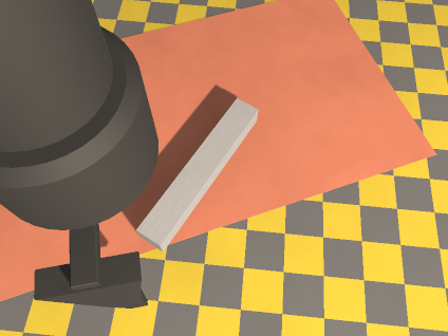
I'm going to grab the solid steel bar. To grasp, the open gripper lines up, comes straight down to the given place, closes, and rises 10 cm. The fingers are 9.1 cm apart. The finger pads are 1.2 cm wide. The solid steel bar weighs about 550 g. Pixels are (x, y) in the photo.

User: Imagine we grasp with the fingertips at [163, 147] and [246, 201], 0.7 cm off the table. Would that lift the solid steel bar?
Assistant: Yes
